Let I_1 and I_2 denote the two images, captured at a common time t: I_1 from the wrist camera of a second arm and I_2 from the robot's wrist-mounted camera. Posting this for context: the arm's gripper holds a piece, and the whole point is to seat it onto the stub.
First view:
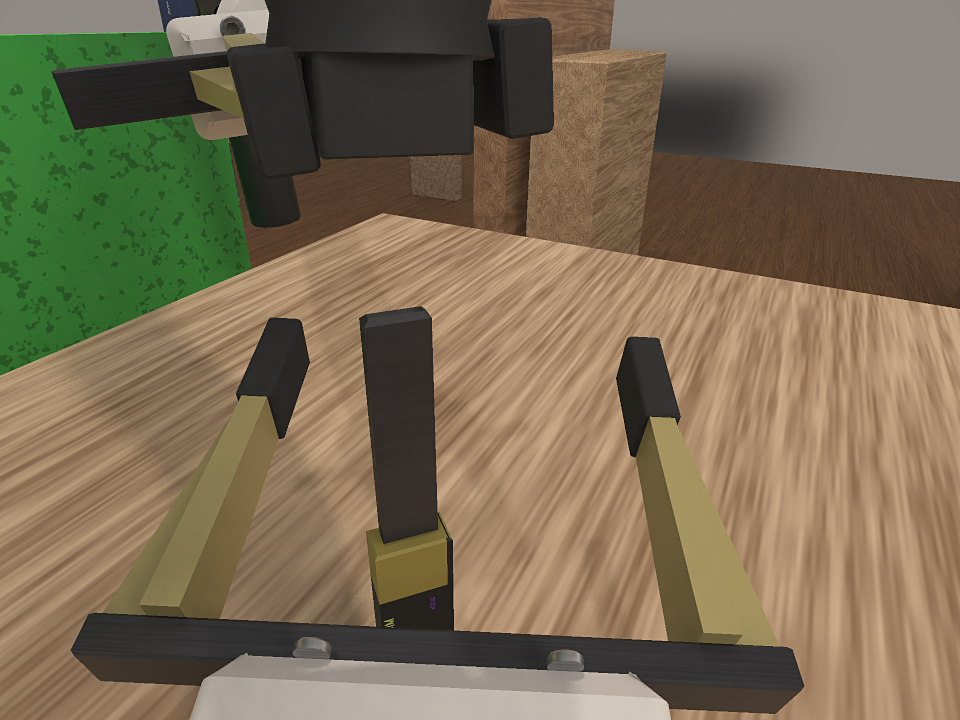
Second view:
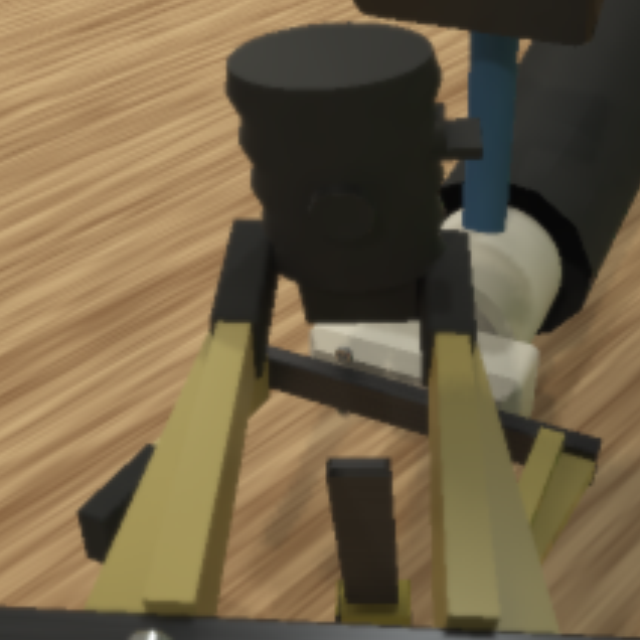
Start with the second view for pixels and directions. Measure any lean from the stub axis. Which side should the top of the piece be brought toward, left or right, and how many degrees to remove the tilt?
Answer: Right, 2°
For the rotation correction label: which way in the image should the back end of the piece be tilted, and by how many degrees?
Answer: Right, 2°
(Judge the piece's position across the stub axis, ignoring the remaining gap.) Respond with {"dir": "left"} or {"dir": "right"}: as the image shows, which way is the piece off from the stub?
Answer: {"dir": "right"}
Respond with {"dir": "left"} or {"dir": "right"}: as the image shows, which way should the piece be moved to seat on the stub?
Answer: {"dir": "left"}
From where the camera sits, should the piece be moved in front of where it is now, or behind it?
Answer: in front
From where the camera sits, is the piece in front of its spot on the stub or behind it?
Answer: behind
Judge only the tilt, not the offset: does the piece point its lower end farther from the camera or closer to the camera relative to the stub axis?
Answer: farther
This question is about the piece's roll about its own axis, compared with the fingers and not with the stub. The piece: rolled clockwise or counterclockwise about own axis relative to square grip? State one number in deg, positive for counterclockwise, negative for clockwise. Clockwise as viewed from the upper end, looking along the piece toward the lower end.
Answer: 0
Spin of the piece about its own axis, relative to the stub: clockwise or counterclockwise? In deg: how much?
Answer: 0°
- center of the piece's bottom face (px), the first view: (391, 154)
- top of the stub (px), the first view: (395, 312)
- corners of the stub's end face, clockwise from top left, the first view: (365, 314), (420, 306), (424, 310), (368, 319)
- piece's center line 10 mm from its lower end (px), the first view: (386, 71)
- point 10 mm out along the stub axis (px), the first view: (391, 259)
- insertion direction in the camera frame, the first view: [-0.01, 0.87, 0.49]
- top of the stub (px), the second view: (358, 463)
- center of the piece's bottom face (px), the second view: (364, 297)
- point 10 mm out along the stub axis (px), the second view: (354, 431)
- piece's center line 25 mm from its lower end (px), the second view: (349, 195)
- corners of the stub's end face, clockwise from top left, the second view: (331, 458), (384, 458), (384, 468), (331, 468)
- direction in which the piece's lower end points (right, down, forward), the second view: [0.08, 0.66, 0.75]
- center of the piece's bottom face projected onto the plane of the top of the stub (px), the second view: (373, 404)
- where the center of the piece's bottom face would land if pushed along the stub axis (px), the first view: (402, 349)
